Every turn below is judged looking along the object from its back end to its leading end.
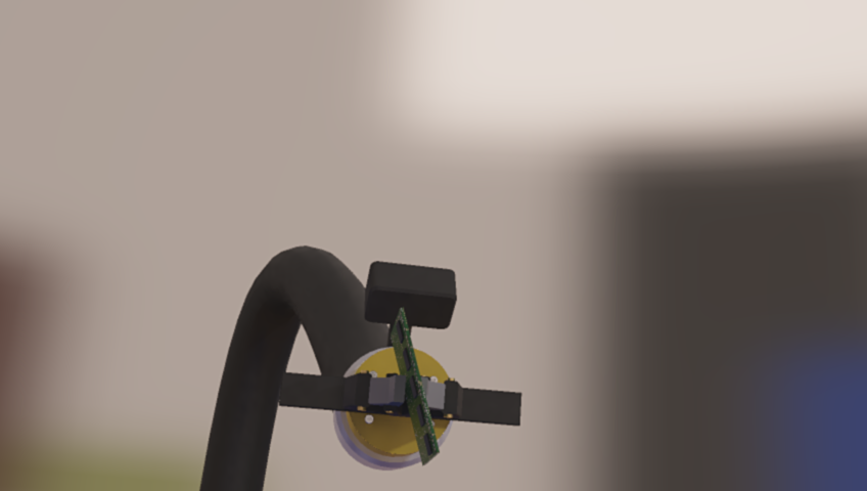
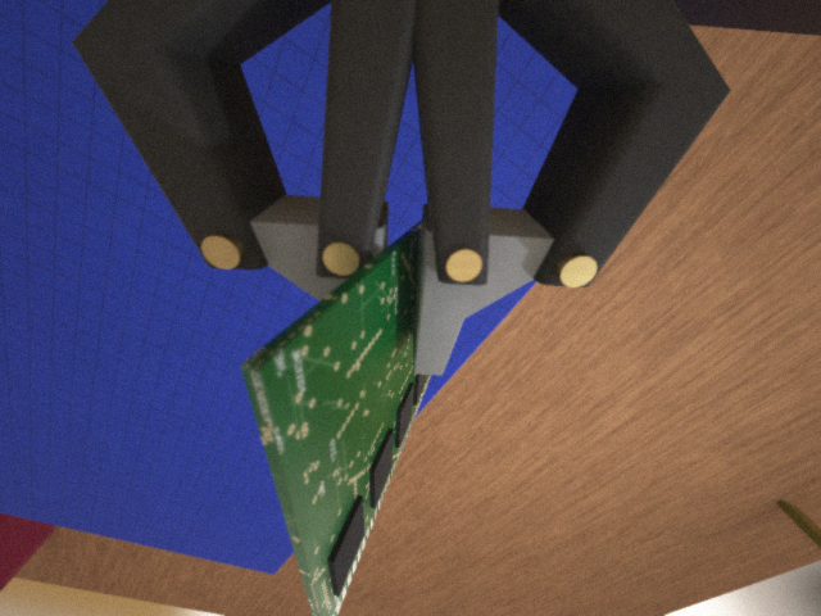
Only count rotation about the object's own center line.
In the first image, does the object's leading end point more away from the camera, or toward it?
Toward
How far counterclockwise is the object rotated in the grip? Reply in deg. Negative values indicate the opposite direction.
-18.3
